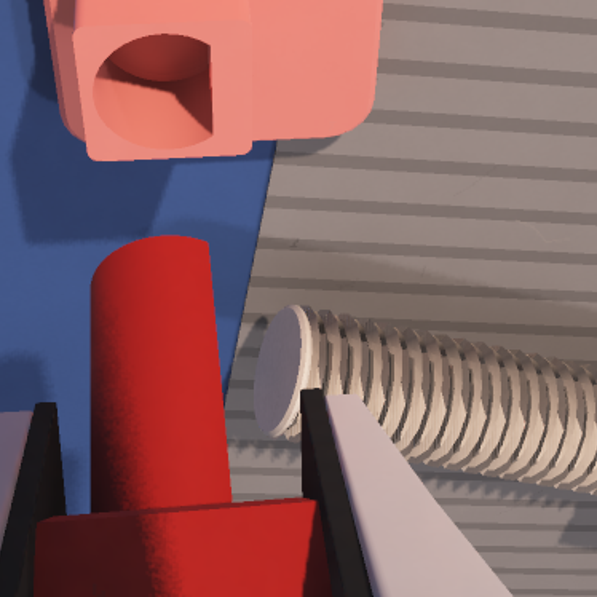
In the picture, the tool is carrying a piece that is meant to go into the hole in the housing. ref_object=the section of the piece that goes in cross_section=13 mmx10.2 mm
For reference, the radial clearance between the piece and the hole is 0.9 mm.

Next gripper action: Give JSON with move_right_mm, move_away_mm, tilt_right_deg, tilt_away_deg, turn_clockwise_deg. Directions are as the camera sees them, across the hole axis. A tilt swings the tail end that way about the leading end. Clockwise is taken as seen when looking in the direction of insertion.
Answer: {"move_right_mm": 0.4, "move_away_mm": -0.3, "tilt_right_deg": -2, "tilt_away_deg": -1, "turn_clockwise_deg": 0}
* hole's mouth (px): x=166, y=94
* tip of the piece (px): x=166, y=288
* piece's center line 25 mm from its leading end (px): x=181, y=552
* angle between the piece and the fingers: 27°
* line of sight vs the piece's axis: 49°
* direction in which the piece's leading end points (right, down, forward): [-0.08, -0.71, 0.70]
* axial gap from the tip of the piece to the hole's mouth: 26 mm
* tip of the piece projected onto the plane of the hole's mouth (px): x=162, y=96
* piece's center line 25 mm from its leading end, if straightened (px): x=172, y=549
